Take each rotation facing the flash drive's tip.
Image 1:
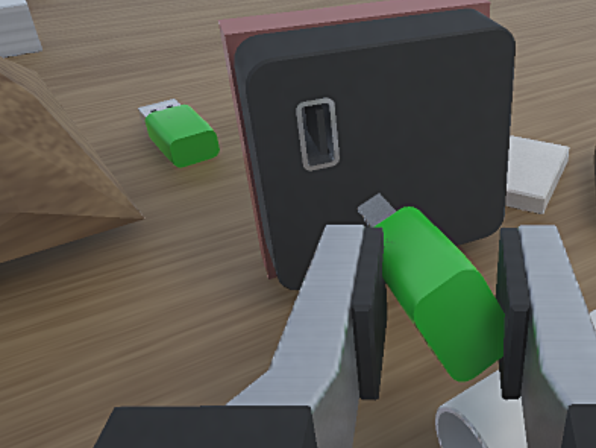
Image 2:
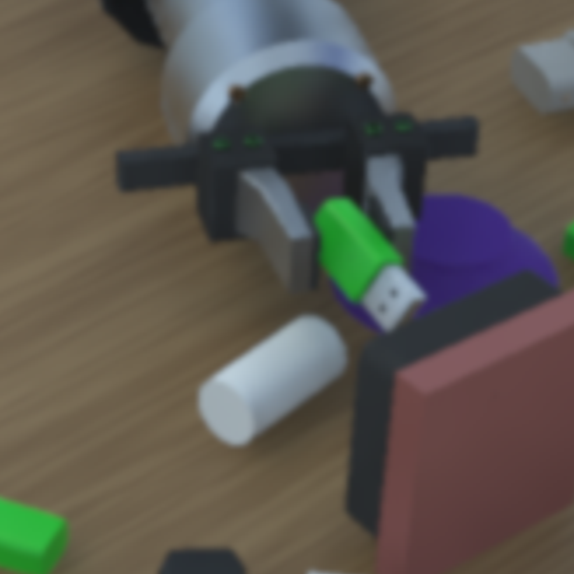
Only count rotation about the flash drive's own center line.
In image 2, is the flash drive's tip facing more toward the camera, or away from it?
toward

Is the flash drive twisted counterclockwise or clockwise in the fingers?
clockwise
